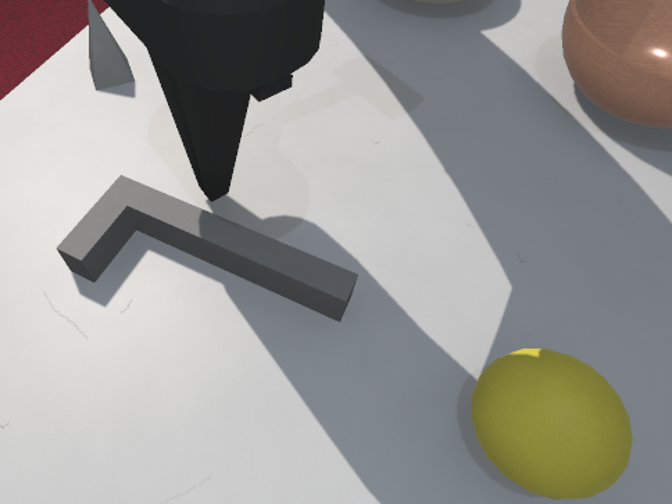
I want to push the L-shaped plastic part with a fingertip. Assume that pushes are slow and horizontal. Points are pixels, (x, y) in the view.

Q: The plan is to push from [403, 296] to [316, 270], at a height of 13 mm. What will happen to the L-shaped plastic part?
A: It slides along with almost no turn.
